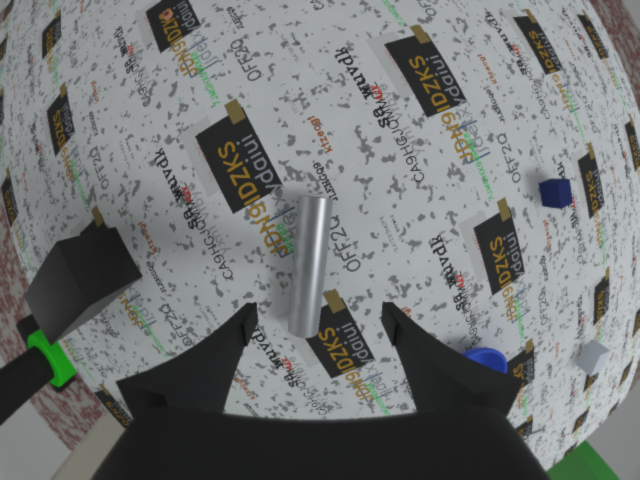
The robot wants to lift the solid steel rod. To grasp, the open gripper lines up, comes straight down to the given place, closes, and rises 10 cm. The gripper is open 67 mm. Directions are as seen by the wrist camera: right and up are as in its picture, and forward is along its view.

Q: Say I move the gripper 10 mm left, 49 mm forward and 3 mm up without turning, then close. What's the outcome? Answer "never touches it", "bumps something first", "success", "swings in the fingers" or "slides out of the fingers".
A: slides out of the fingers

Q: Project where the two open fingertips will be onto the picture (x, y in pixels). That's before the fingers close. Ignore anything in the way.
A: (259, 289) and (353, 289)

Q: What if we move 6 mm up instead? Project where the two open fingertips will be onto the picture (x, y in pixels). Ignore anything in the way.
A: (257, 300) and (381, 300)

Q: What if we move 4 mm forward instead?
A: (259, 310) and (379, 309)
